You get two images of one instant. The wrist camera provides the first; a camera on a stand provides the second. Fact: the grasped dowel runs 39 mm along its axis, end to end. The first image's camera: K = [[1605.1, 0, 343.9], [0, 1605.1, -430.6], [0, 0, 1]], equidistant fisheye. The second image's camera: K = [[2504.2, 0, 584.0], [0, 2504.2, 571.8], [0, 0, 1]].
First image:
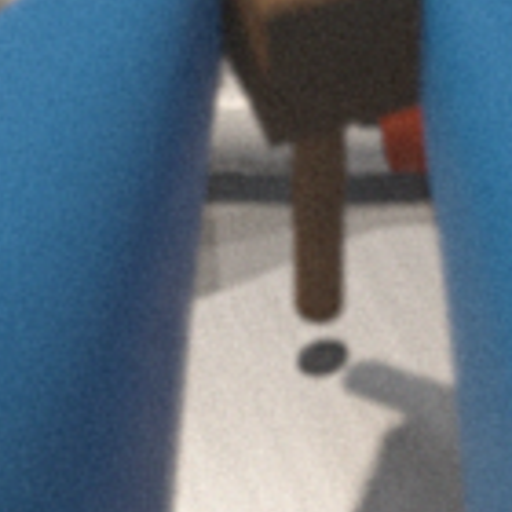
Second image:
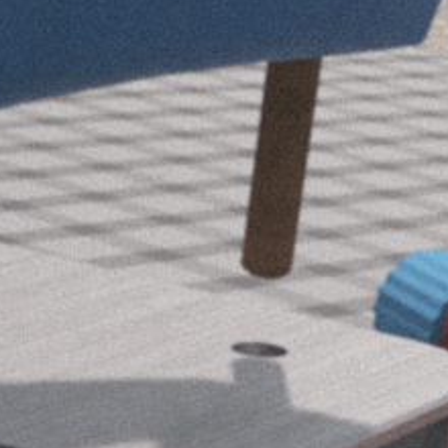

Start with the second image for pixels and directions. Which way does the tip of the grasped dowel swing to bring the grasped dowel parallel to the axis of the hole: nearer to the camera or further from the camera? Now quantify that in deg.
Nearer, 14°

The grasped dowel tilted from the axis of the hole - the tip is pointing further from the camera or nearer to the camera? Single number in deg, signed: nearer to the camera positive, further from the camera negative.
-14

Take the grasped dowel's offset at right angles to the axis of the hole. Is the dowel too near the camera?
Yes
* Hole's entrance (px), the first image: [322, 357]
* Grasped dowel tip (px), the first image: [319, 308]
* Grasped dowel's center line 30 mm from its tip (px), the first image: [318, 36]
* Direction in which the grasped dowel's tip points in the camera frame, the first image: [-0.01, 0.90, 0.44]
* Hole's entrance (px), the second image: [259, 349]
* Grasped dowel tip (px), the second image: [265, 269]
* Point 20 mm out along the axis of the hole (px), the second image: [279, 101]
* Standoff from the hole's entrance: 7.0 mm
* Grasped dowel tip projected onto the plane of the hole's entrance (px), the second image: [258, 355]
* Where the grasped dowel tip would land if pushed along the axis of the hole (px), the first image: [338, 365]

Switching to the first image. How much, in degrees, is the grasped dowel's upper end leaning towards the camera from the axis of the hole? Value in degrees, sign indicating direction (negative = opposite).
10

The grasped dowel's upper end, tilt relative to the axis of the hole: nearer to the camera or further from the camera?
Nearer

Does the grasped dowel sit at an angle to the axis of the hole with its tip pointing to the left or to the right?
Left
